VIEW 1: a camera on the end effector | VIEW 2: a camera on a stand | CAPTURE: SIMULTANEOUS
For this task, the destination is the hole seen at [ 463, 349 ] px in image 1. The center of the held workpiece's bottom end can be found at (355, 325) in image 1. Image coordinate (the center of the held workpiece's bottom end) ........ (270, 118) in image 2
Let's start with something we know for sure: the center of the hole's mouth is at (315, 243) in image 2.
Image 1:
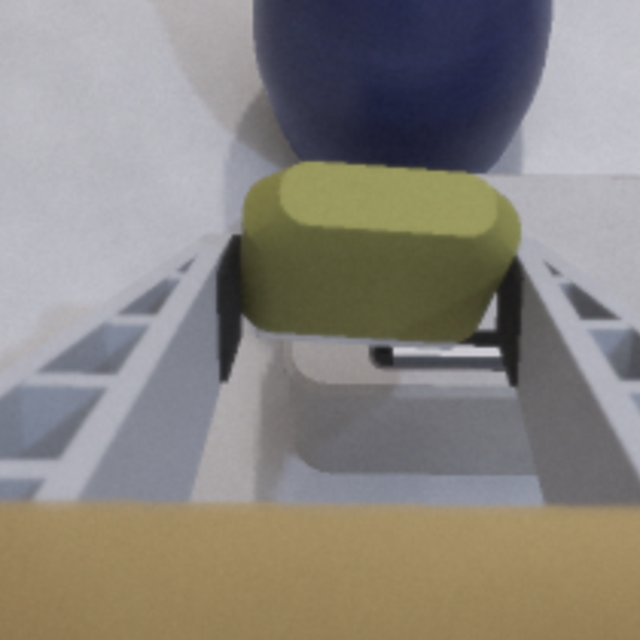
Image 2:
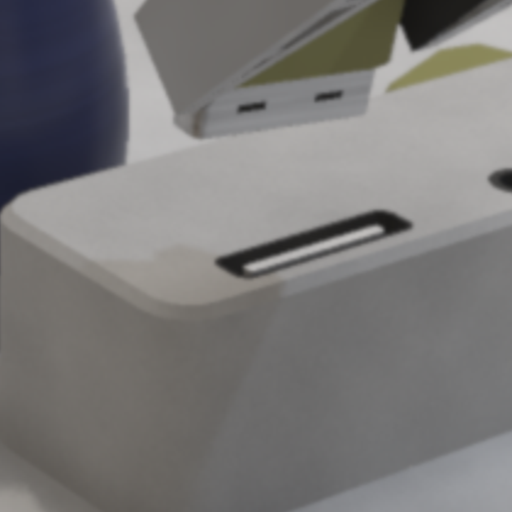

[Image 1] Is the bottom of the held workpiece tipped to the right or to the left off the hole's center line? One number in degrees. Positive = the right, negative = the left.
-7

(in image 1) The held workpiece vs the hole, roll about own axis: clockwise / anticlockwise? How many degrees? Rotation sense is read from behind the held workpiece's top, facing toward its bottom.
0 degrees

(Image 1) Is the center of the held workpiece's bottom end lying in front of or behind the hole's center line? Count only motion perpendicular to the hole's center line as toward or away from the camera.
In front

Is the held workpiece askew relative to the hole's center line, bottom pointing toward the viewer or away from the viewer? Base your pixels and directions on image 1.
Away

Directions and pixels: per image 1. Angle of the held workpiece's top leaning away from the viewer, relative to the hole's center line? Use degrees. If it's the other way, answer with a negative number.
-5

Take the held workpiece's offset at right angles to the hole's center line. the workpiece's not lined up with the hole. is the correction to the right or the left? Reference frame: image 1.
to the right

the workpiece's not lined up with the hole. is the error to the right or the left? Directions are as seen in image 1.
to the left
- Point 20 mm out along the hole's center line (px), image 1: (472, 295)
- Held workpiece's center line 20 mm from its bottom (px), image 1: (369, 271)
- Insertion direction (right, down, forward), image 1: [-0.01, 0.48, 0.88]
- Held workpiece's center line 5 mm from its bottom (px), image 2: (277, 87)
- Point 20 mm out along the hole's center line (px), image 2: (321, 125)
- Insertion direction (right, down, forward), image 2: [-0.08, 0.91, 0.40]
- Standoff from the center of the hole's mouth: 30.3 mm
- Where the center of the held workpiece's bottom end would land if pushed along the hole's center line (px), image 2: (262, 303)
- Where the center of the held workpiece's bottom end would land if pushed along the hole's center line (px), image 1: (356, 405)

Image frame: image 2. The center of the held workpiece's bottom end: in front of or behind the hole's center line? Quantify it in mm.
22.0 mm in front

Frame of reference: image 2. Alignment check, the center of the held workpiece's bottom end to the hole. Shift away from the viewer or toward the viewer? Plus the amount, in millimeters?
22.0 mm away
